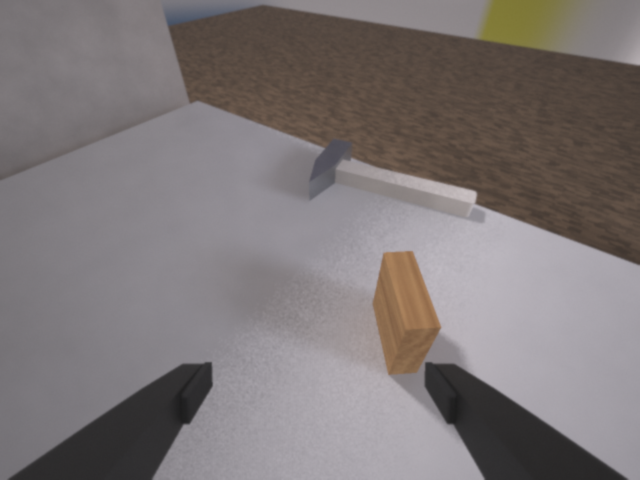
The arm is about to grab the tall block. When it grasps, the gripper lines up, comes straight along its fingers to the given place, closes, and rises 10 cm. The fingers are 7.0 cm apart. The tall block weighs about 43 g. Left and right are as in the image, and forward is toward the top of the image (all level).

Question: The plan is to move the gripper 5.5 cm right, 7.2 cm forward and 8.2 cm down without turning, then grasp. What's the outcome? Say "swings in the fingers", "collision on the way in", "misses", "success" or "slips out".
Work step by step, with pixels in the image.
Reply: Open fingertips: [349, 315] and [453, 315]
Their height above the table: 3.2 cm
Way in: clear.
The fingers overlap it by 3.8 cm from their tips.
Width at the pads: 2.0 cm
Once gripped, the pads press on it head-on.
Weight: about 43 g
Center of mass: [400, 313]
The pads can hold that.
Answer: success

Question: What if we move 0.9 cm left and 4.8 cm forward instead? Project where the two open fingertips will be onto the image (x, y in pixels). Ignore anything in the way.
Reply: [217, 263] and [378, 263]

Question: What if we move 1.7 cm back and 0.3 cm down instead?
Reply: [202, 434] and [434, 434]

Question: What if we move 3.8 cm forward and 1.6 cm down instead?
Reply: [241, 302] and [396, 302]

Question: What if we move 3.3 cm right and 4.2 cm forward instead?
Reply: [314, 274] and [479, 274]
